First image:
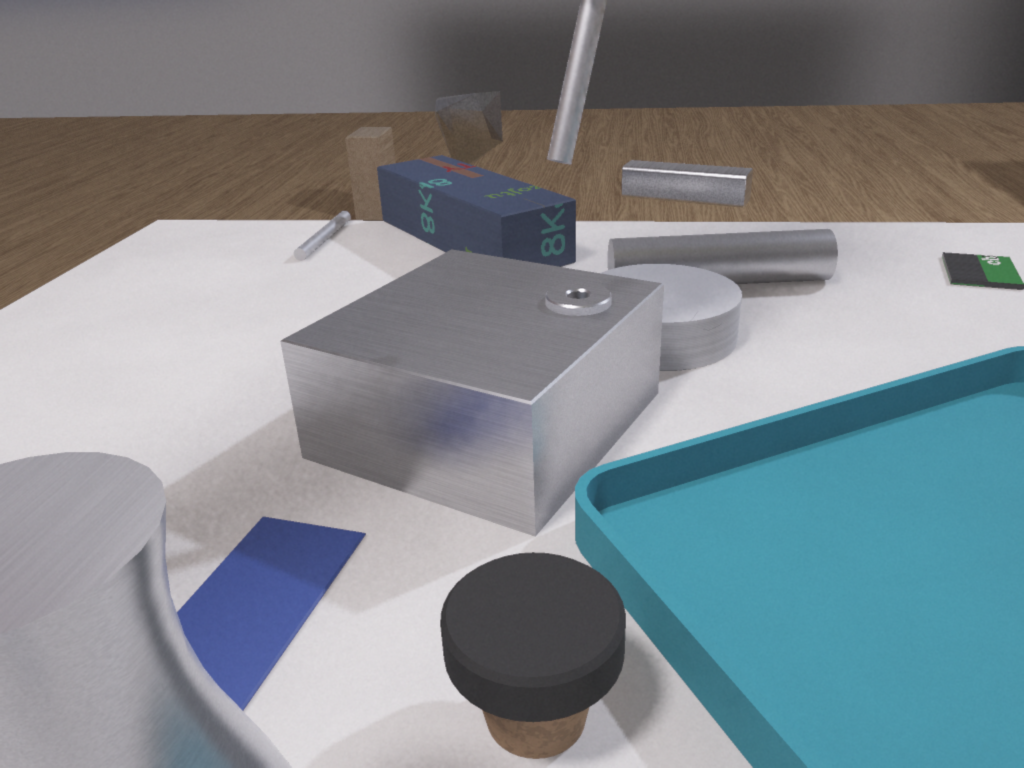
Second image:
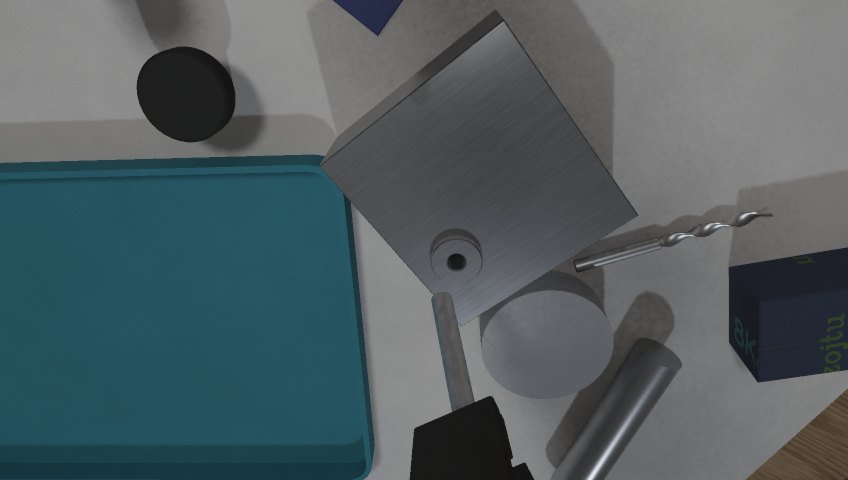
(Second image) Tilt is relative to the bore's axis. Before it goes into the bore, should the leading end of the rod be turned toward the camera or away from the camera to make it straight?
away
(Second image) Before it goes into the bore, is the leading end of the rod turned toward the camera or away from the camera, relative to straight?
toward
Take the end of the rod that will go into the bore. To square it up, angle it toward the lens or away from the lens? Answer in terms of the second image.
Away from the lens
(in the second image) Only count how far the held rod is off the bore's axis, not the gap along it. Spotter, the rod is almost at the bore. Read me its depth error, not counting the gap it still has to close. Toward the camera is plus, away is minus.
+7.2 mm
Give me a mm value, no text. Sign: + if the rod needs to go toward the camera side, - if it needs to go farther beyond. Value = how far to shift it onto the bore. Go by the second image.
-7.2
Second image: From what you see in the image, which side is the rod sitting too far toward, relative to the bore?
The left
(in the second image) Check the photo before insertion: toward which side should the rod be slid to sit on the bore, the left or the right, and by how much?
The right, 4.4 mm
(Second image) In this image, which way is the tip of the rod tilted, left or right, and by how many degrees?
Left, 10 degrees
